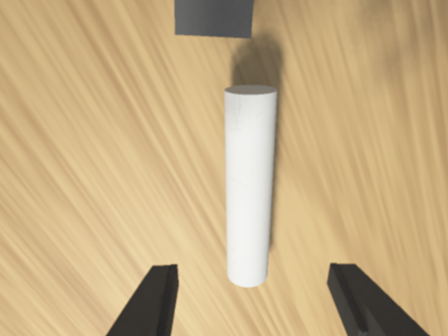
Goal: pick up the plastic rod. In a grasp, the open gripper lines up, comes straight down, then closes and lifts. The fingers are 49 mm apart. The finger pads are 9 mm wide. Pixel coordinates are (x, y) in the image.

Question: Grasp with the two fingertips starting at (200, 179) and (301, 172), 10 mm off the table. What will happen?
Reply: It's held firmly, and lifts cleanly.
